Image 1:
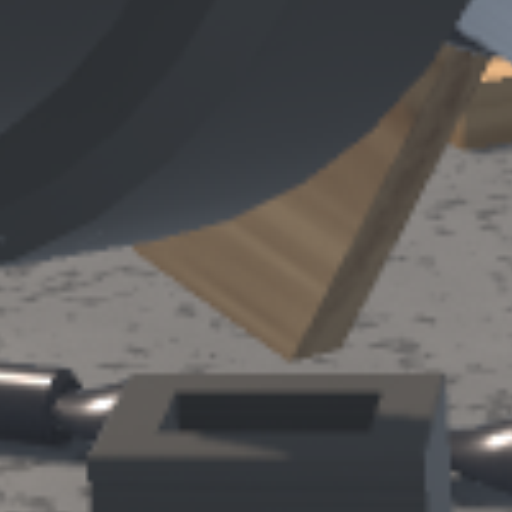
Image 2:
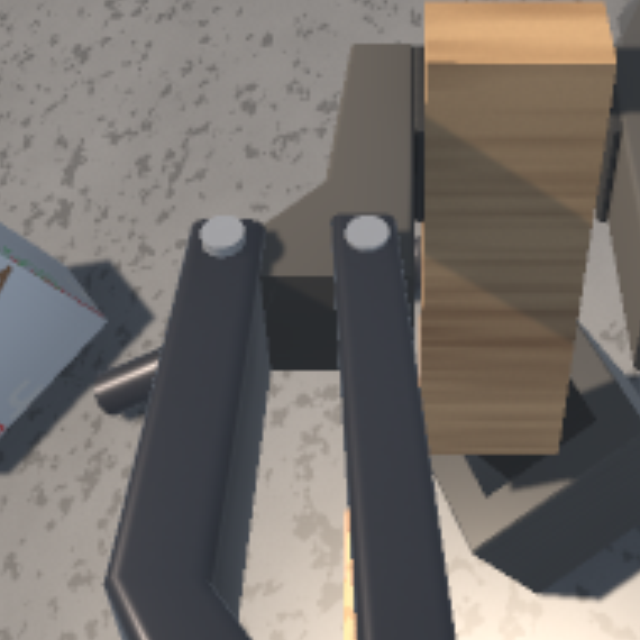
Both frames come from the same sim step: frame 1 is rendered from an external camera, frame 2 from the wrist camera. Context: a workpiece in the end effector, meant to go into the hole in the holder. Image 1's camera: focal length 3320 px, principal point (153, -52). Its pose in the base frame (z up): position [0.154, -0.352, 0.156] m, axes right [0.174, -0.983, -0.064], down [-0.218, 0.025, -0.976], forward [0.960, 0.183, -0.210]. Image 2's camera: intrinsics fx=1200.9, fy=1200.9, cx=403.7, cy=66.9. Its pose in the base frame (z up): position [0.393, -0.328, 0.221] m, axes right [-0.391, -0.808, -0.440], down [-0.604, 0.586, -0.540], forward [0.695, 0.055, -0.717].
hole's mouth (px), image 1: (270, 411)
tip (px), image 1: (236, 299)
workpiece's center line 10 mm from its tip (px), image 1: (276, 220)
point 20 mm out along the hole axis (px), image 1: (260, 234)
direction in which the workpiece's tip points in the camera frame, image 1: [-0.42, 0.87, 0.26]
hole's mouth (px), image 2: (523, 429)
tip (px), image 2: (486, 422)
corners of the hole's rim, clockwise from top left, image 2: (454, 437), (560, 362), (597, 420), (485, 498)
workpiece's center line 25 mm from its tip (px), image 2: (494, 327)
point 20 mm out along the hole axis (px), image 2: (477, 388)
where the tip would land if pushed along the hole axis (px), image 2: (517, 448)
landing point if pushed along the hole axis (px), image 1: (243, 419)
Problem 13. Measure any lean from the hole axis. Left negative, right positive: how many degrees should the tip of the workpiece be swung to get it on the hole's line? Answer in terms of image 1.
28.5°
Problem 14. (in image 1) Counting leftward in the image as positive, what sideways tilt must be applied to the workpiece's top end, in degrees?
28.5°
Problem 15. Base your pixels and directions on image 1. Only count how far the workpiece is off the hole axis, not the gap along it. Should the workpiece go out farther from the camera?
Yes
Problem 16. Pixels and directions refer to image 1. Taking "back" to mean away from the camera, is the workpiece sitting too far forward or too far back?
too far forward
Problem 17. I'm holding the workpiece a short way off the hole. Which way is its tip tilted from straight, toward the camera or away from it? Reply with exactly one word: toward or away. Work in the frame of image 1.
away
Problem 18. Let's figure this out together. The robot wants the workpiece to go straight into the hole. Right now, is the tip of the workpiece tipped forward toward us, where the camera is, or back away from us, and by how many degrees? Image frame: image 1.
Back away from us, 4.6 degrees.
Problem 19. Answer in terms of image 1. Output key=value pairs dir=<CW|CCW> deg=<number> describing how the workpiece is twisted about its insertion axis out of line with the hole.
dir=CW deg=23.2
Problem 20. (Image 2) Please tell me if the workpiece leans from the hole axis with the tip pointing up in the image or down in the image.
down
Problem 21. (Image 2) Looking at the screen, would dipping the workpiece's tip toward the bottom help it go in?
No
